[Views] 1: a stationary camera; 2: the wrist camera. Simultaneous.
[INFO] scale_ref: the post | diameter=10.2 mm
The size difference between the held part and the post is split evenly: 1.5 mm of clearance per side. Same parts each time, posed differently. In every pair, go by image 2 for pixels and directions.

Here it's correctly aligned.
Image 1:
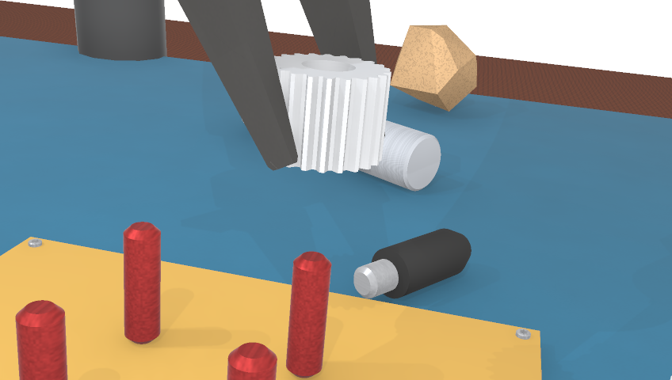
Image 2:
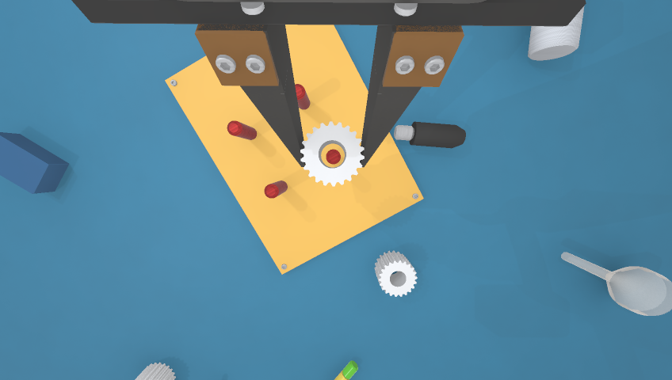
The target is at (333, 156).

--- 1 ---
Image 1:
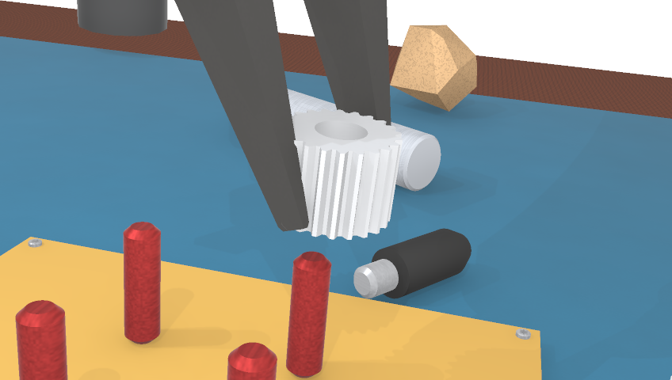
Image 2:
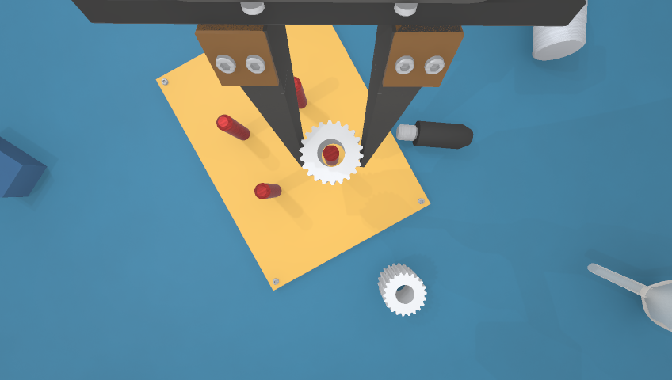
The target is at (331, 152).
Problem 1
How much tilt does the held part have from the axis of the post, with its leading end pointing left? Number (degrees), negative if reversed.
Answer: -2
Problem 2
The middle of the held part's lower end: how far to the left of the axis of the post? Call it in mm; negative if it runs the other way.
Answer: -1.5
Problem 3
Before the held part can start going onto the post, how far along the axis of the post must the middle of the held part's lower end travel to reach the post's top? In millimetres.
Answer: 13.9 mm

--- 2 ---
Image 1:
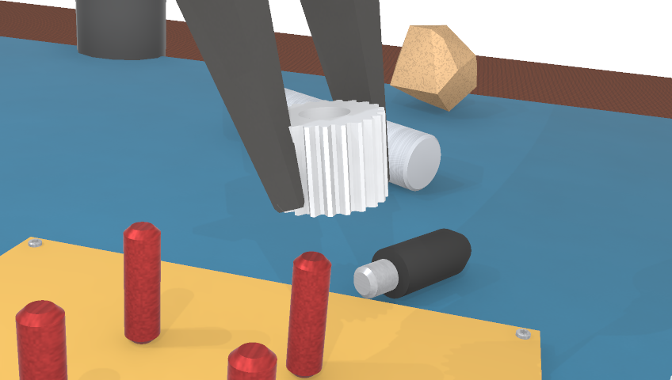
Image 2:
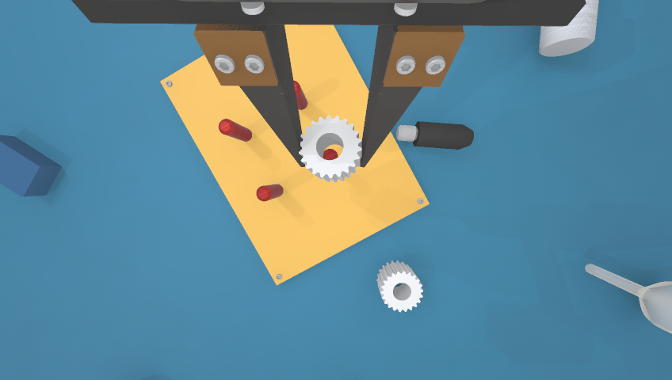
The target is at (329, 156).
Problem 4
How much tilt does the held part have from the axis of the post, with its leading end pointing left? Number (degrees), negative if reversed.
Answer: -4
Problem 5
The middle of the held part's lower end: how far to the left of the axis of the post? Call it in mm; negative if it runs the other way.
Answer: -3.6
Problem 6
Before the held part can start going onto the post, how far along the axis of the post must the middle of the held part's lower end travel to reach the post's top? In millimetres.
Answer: 16.6 mm

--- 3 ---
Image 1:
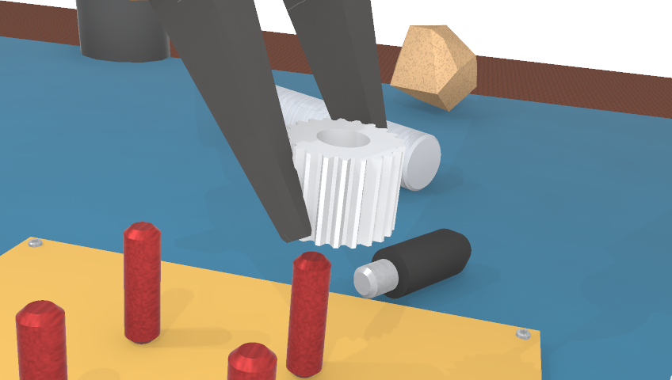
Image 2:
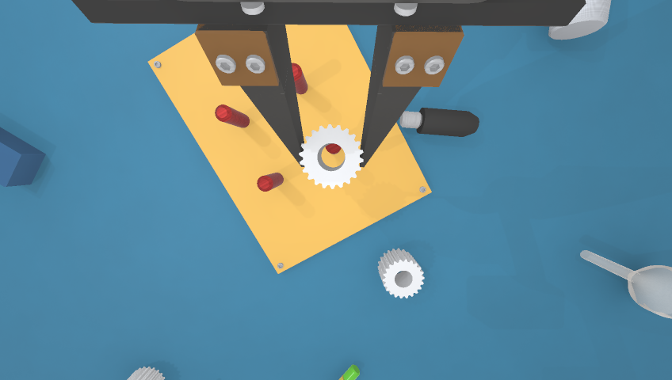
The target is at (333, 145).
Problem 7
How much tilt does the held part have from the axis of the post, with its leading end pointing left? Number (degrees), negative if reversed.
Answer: -2
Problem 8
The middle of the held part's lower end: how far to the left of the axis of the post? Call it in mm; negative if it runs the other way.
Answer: 0.0
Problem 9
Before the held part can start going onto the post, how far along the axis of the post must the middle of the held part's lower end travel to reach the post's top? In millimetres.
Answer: 12.6 mm

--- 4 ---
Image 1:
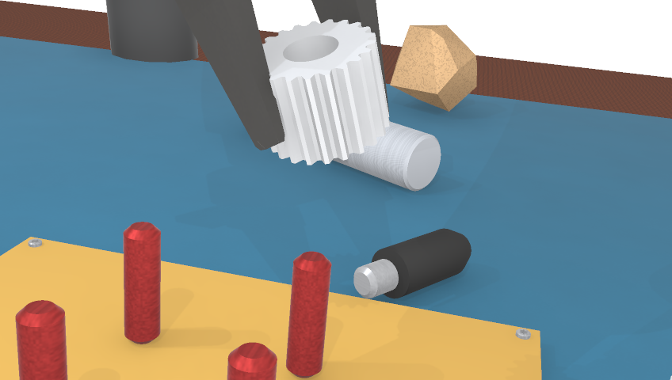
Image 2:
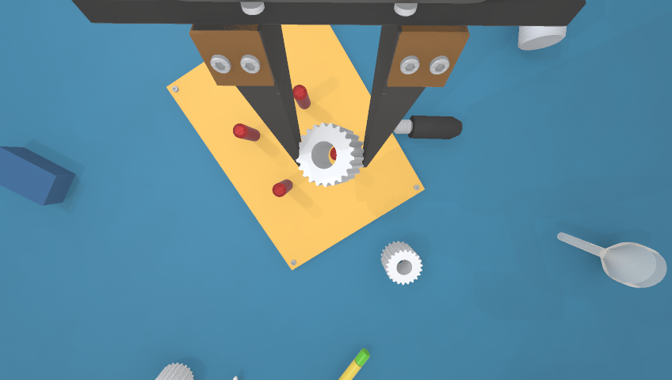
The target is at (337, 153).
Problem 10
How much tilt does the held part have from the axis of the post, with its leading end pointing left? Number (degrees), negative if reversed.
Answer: -22
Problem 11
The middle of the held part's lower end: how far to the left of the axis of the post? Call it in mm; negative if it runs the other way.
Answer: -0.1
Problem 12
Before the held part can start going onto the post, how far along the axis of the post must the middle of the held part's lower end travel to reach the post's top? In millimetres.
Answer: 35.6 mm

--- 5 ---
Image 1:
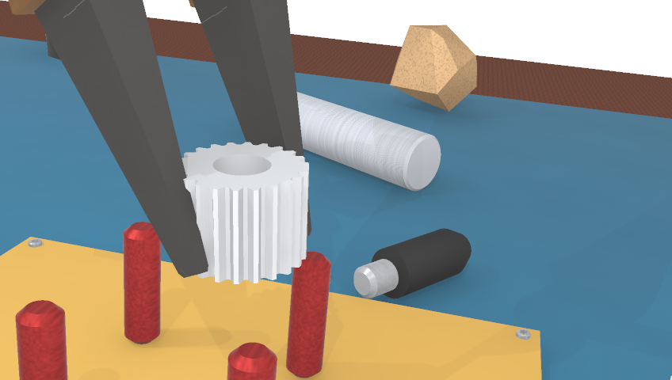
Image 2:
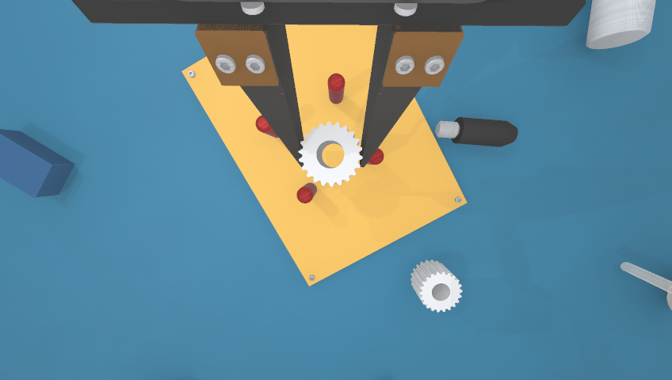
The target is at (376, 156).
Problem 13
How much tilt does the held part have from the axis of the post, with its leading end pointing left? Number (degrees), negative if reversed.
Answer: -4
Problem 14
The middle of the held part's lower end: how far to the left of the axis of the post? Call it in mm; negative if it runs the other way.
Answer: 25.3
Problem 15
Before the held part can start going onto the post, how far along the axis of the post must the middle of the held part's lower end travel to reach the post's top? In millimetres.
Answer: 8.5 mm
